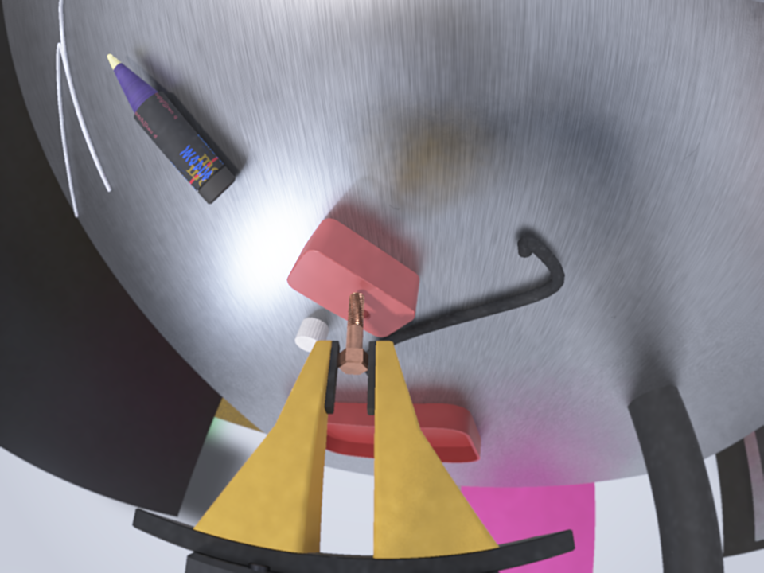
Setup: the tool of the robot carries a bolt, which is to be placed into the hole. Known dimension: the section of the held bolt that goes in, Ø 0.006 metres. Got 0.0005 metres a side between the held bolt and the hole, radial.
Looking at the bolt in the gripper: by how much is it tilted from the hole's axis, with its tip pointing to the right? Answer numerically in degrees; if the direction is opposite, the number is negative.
-10.4
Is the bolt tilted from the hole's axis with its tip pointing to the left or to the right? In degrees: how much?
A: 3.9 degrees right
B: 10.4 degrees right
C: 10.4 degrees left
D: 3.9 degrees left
C
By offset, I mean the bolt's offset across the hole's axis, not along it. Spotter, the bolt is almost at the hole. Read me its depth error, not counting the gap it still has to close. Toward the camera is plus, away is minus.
+14.8 mm
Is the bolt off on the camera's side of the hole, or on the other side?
the camera's side
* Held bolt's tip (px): (356, 296)
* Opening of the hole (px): (361, 314)
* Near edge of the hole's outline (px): (362, 309)
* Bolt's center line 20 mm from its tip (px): (354, 340)
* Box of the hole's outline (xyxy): [353, 309, 369, 319]
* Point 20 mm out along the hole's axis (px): (350, 353)
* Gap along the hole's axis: 3.4 mm
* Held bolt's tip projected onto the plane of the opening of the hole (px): (358, 290)
